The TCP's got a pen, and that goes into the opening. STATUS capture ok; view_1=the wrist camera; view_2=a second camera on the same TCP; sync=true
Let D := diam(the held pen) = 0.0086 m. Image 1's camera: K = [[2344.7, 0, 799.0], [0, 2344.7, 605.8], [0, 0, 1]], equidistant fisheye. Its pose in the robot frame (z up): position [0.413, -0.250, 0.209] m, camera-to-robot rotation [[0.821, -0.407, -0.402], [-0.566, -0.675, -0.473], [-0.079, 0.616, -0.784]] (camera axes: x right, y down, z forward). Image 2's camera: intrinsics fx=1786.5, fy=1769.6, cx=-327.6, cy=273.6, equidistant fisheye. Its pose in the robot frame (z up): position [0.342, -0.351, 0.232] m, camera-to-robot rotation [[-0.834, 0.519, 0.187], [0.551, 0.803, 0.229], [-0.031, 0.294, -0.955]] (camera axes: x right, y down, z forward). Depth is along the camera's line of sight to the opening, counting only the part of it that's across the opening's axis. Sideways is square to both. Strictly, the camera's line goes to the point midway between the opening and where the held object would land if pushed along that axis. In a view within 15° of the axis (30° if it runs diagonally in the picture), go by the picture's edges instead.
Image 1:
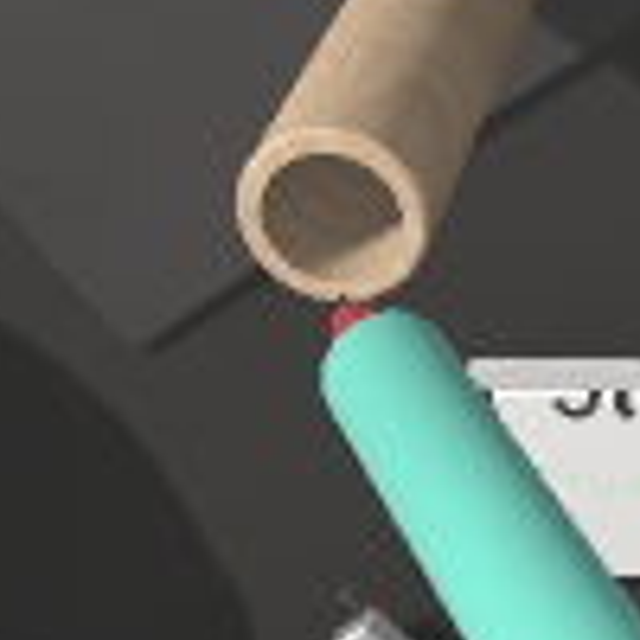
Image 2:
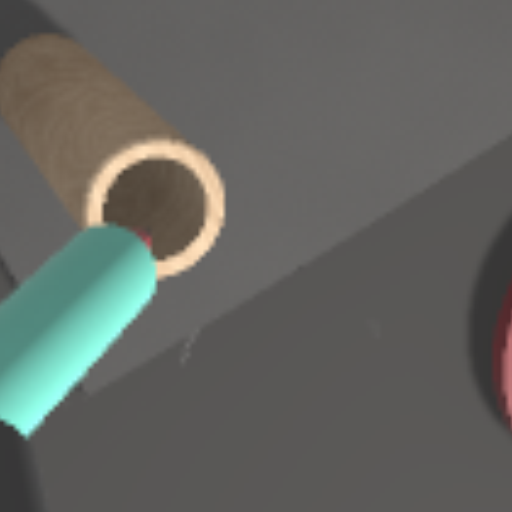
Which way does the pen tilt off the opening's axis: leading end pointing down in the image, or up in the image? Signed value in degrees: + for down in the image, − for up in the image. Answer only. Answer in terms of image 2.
-4

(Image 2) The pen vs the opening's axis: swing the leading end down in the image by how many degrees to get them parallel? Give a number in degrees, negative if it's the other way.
4

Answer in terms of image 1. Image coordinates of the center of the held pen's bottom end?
(341, 301)

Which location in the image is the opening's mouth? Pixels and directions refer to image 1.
(331, 218)

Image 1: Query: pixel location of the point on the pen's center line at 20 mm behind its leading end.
(424, 430)

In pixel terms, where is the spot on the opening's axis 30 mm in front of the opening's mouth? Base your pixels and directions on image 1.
(215, 453)

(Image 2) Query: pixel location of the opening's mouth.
(155, 209)

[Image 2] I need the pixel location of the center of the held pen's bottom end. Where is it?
(147, 232)

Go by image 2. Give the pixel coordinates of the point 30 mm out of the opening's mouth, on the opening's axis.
(236, 303)

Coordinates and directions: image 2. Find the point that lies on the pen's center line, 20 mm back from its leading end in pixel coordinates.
(78, 302)

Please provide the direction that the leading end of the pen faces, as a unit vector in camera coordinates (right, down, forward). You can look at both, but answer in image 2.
[0.51, -0.31, 0.80]

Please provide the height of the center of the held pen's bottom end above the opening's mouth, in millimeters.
10.6

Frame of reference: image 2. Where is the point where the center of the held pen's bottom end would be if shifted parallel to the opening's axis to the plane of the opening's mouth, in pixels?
(123, 203)

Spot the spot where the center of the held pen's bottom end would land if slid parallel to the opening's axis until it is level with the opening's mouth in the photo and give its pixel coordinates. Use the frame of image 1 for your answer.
(376, 225)

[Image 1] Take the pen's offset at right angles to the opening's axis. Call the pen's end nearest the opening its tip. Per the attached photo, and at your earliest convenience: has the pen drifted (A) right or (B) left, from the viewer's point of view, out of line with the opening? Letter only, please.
A

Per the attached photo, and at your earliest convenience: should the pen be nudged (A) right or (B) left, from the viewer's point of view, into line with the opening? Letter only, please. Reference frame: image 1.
B
